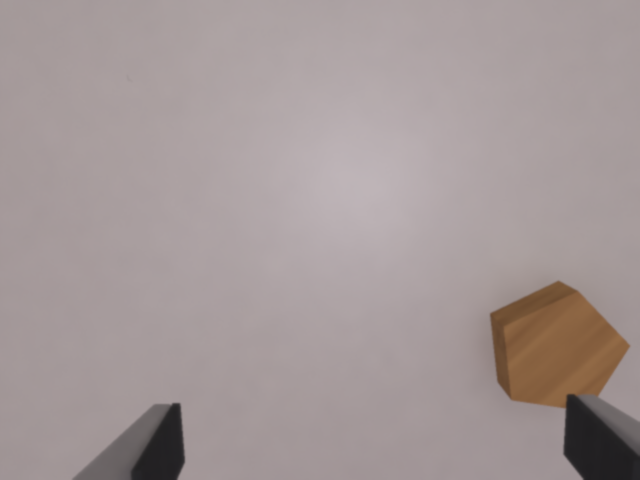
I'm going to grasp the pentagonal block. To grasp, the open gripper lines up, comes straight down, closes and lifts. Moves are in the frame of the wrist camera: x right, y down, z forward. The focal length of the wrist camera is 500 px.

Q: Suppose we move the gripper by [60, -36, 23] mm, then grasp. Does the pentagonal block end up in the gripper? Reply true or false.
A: false
